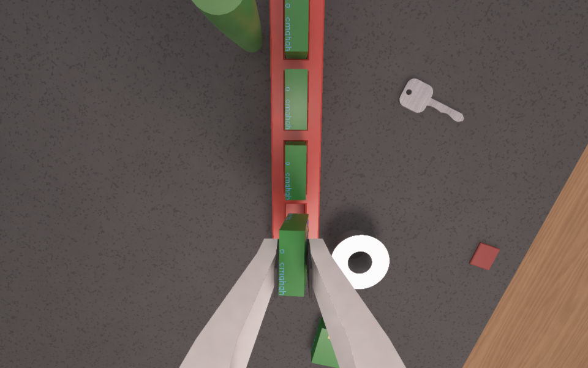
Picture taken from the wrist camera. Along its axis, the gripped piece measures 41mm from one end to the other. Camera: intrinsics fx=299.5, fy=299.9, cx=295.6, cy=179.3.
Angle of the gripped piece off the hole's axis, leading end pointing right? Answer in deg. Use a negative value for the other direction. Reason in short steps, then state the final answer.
Leading end at (298, 239)
30 mm back along its center line: (293, 256)
If it were straight, that would be at (299, 262)
The difference has a component of 5.2 px left
At about 1.85 px/mm, that's 5.2 / 1.85 = 2.8 mm
Its back end leans asin(2.8 / 30) = 5° that way, so its leading end points right
Answer: 5
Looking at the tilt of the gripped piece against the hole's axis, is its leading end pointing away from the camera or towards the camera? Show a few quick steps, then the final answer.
If it were straight, the gripped piece would be seen about 24° from end-on
It's seen about 17° from end-on
Its back end leans 24 - 17 = 7° towards the camera, so its leading end points away from the camera
Answer: Away
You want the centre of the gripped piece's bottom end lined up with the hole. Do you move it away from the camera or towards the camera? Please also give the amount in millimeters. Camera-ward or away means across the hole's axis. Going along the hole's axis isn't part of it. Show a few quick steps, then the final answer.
Leading end at (298, 239), hole at (295, 228)
Gap along the axis ≈ 19.3 mm
Pushed straight in, it lands at (297, 228)
Its miss has a component of 0.1 px away from the camera
Scale that way ≈ 1.34 px/mm
Offset = 0.1 / 1.34 = 0.1 mm
Answer: Towards, 0.1 mm
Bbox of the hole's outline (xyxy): [285, 204, 305, 251]
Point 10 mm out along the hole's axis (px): (295, 233)
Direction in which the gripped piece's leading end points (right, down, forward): [0.09, -0.09, 0.99]
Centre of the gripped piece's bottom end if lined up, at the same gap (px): (295, 239)
